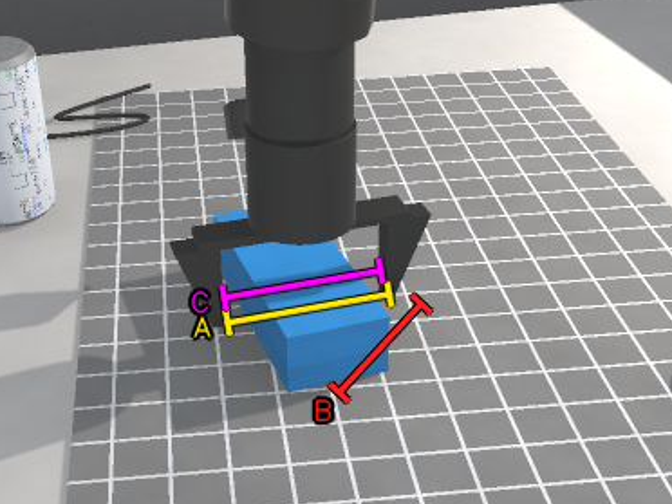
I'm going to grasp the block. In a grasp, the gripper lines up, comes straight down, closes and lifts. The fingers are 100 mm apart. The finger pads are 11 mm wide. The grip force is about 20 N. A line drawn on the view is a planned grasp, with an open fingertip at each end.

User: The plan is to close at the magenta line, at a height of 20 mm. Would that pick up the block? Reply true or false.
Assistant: true
